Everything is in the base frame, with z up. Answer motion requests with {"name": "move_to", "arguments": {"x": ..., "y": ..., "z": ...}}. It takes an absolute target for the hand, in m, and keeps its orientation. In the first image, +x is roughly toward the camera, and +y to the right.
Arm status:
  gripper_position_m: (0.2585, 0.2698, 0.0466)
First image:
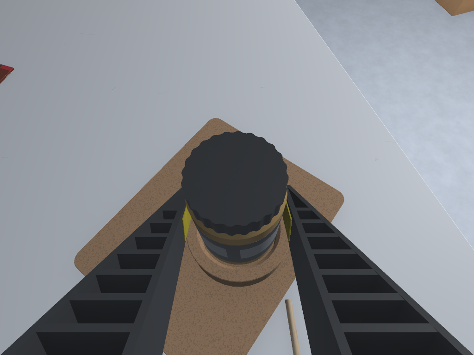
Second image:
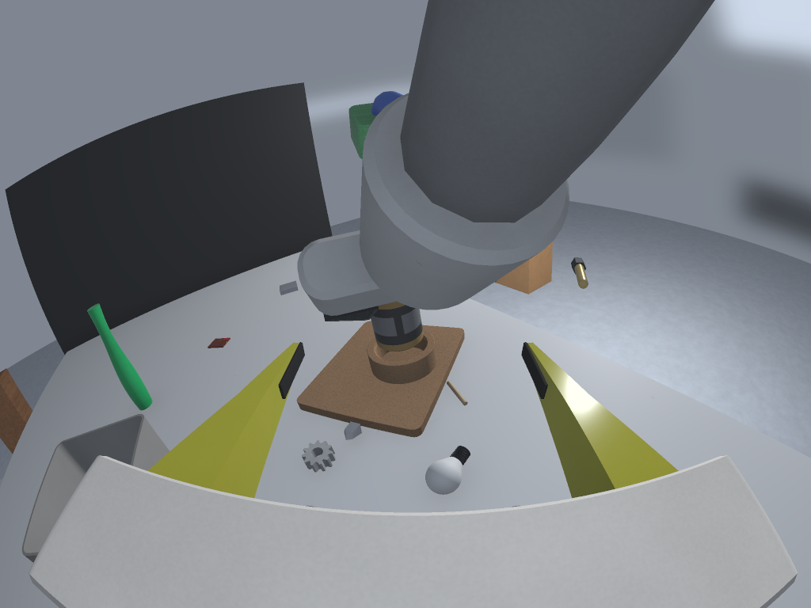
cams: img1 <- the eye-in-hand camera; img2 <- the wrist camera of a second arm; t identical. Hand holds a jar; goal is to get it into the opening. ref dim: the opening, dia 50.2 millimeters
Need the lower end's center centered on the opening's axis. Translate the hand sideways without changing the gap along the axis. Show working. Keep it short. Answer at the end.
Now at (0.2585, 0.2698, 0.0466)
Move by (-0.0029, -0.0004, 0.0000)
x: 0.2585 - 0.0029 = 0.2556
y: 0.2698 - 0.0004 = 0.2694
z: 0.0466 + 0.0000 = 0.0466
Answer: {"name": "move_to", "arguments": {"x": 0.2556, "y": 0.2694, "z": 0.0466}}
